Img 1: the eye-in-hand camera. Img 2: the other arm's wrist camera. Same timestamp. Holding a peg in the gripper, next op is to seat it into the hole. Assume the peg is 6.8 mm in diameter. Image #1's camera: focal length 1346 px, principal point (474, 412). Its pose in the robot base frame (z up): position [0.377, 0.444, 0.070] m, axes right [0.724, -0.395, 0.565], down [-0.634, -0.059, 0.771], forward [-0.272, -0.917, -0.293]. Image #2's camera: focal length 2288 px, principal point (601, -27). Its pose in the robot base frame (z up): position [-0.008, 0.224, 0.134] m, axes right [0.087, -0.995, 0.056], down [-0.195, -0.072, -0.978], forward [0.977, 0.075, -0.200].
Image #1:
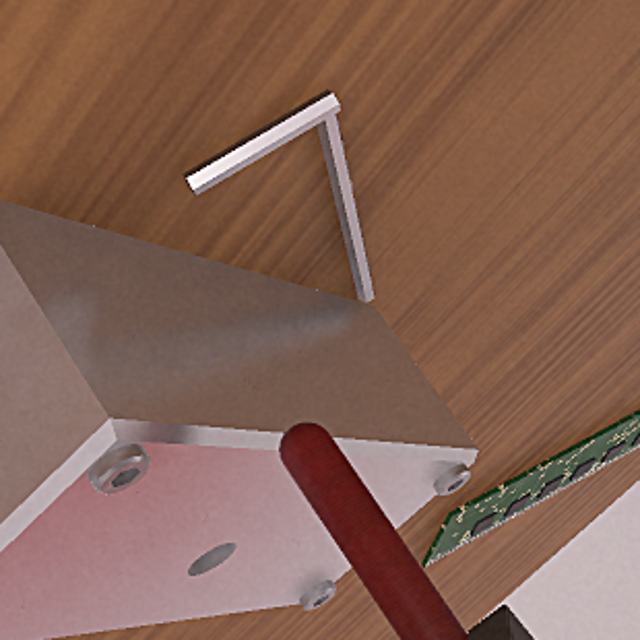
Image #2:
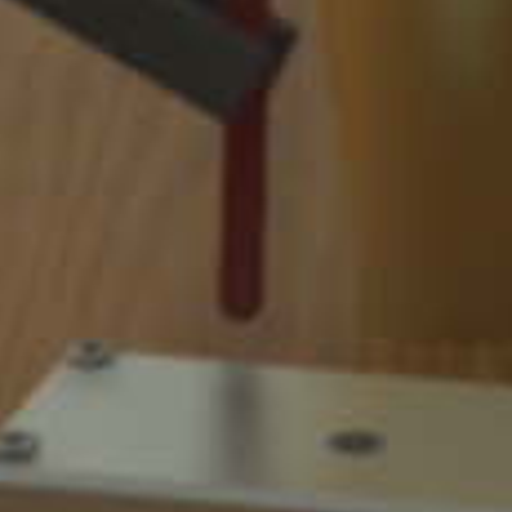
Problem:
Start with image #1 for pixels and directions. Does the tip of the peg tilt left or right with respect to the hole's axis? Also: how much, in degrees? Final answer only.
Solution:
0.0°

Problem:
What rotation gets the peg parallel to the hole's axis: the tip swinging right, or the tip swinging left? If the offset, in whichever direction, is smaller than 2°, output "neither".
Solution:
neither

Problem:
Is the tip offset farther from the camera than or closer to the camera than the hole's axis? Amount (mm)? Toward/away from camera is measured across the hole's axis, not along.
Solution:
closer, 36.5 mm

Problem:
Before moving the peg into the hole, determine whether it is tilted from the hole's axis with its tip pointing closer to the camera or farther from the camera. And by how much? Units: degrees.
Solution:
0.0°
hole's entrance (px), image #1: (212, 559)
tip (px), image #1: (292, 428)
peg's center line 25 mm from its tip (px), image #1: (404, 592)
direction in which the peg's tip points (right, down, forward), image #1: [-0.57, -0.77, 0.29]
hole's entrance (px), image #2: (356, 443)
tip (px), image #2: (240, 321)
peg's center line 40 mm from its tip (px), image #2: (247, 64)
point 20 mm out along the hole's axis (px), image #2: (361, 303)
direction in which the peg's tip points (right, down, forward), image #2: [-0.06, 0.98, 0.20]
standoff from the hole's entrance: 3.4 mm
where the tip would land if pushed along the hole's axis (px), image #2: (239, 343)
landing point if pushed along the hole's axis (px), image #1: (278, 407)
